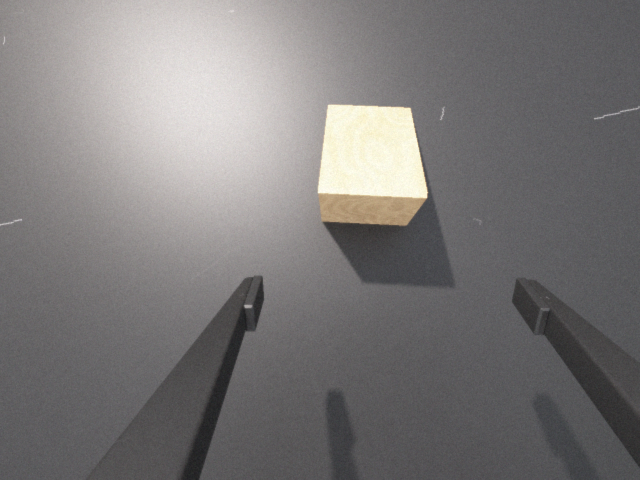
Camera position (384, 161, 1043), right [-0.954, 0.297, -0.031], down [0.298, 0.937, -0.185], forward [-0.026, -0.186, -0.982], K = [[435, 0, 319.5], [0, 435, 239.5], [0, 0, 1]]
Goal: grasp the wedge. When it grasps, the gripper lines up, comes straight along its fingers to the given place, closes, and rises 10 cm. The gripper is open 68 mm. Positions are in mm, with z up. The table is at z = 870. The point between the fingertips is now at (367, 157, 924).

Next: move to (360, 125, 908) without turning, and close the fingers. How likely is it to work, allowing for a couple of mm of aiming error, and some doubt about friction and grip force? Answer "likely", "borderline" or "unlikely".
borderline

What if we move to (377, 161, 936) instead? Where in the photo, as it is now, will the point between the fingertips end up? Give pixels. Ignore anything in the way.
(359, 311)

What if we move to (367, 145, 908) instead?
(369, 255)

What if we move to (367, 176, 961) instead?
(445, 370)

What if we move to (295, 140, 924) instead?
(610, 154)

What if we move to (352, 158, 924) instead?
(439, 275)

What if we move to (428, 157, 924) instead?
(174, 355)
